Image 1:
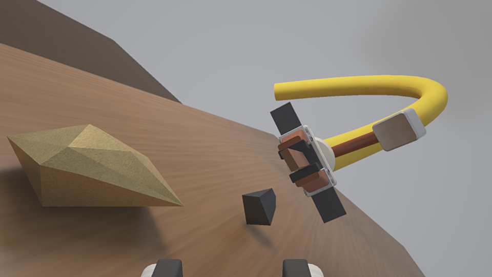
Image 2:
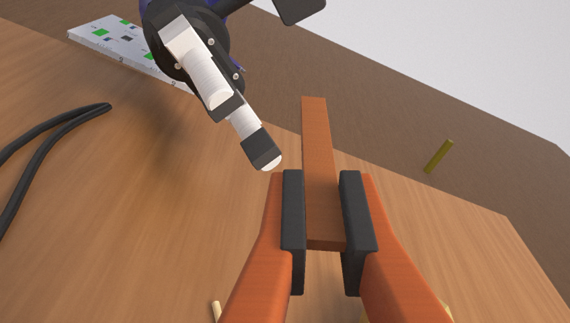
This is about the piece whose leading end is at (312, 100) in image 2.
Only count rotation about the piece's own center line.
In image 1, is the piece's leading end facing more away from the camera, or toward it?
Toward
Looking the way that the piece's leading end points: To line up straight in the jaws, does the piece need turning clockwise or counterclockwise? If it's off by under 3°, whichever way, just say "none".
Counterclockwise
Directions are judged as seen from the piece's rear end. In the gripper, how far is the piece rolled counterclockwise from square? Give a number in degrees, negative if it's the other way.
-5
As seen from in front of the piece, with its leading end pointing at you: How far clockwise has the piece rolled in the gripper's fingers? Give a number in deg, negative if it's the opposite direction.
-5
